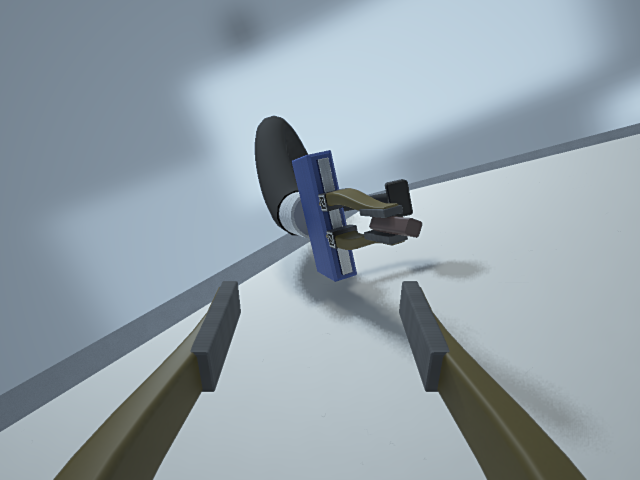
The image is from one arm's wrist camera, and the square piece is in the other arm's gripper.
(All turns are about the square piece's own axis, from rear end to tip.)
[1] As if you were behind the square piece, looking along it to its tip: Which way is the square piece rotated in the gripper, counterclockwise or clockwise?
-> counterclockwise
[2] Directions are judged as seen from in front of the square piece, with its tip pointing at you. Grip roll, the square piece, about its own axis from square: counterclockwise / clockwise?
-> clockwise
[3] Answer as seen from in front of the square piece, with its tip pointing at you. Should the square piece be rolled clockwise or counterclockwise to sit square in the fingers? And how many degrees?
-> counterclockwise, 31°
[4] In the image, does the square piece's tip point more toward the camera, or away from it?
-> toward
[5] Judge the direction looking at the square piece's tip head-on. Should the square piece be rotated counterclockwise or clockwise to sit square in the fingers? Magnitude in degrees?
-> counterclockwise, 31°
